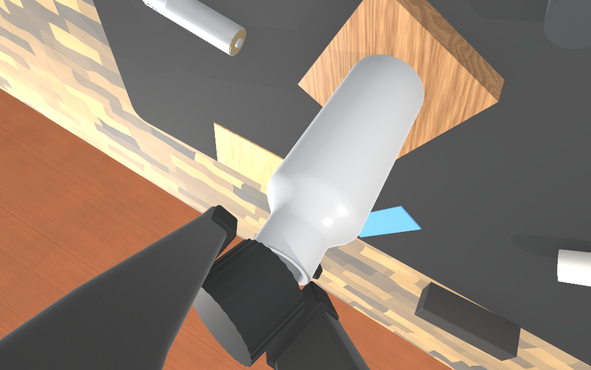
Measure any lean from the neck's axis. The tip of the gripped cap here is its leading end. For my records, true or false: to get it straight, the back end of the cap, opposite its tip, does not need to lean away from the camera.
False
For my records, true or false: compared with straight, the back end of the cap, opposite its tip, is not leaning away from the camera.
True
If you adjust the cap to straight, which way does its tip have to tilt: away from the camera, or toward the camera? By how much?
Toward the camera, 7 degrees
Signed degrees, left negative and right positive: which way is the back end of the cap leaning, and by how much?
-17°
